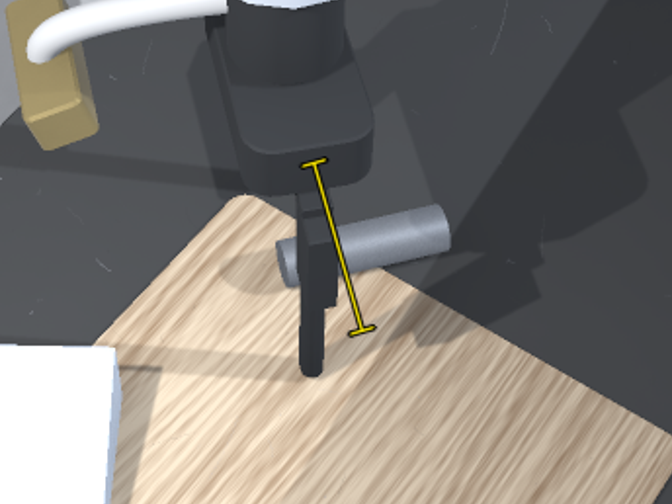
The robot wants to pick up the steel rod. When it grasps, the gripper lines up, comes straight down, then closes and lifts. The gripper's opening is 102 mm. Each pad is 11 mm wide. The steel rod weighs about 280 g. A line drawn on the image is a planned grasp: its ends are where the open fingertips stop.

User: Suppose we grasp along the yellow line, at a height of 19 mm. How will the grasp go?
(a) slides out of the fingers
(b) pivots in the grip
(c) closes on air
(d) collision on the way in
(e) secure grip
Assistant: a
